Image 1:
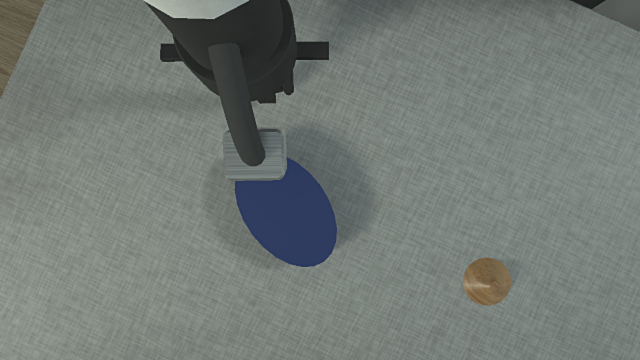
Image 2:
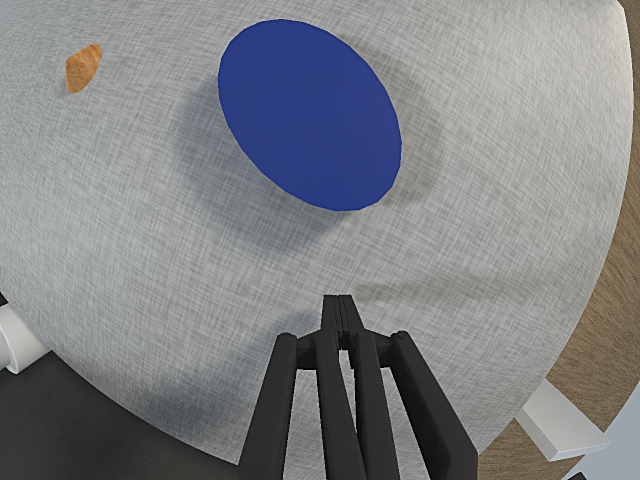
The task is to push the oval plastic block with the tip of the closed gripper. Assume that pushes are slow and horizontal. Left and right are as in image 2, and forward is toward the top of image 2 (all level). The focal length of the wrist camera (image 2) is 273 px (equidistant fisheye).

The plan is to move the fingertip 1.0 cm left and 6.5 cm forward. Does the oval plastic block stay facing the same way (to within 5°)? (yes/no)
yes

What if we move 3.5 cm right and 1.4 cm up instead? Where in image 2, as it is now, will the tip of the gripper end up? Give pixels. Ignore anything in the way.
[406, 311]

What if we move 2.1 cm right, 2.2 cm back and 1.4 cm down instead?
[369, 327]
